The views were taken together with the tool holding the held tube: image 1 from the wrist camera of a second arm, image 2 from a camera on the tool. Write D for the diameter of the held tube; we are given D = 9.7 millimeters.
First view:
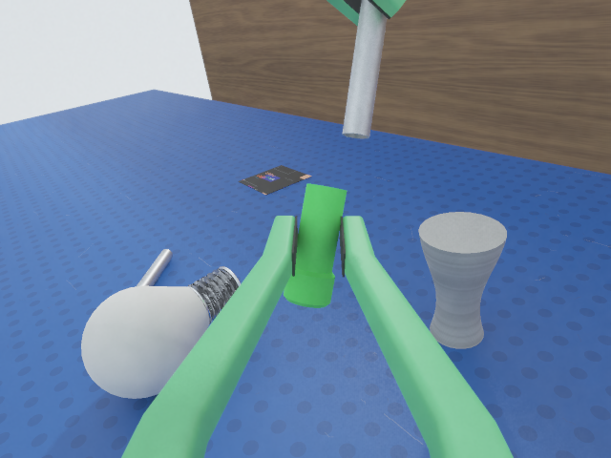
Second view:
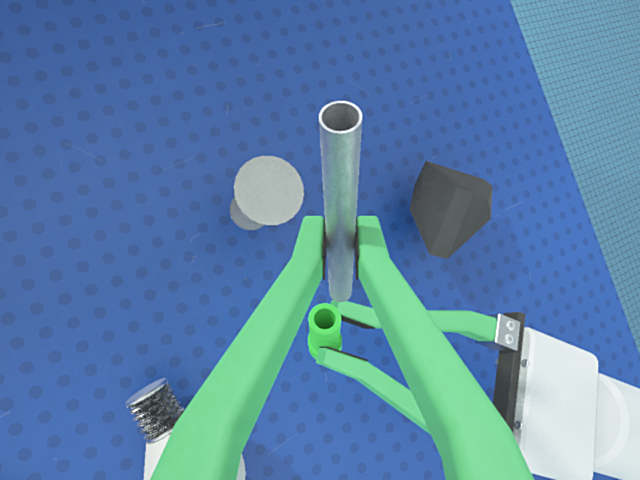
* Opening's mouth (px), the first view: (326, 187)
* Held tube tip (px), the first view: (355, 136)
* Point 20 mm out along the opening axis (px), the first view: (336, 133)
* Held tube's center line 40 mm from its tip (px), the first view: (372, 21)
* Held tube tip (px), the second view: (340, 291)
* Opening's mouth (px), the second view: (324, 318)
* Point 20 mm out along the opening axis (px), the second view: (324, 302)
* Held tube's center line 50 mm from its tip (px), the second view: (340, 236)
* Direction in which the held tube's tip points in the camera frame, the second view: [0.04, 0.47, 0.88]
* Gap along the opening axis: 19.3 mm
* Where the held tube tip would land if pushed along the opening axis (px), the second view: (339, 308)
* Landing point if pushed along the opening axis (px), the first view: (345, 190)
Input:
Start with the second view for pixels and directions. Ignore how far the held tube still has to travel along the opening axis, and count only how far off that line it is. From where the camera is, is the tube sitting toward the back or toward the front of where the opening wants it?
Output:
back
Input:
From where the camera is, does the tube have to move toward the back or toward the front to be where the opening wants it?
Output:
front
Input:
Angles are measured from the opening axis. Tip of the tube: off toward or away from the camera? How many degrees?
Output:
Away, 1.8°
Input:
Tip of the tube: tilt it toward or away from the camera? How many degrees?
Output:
Toward, 1.8°
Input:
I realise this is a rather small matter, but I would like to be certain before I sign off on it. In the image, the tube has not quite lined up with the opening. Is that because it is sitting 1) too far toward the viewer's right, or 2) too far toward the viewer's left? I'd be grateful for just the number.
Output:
1
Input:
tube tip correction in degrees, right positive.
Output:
-1.5
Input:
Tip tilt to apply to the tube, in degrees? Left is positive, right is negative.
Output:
+1.5°
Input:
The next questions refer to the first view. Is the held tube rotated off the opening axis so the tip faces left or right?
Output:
Right
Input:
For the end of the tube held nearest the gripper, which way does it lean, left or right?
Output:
left
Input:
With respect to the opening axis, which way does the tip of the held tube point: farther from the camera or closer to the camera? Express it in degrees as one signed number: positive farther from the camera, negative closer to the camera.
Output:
-1.0
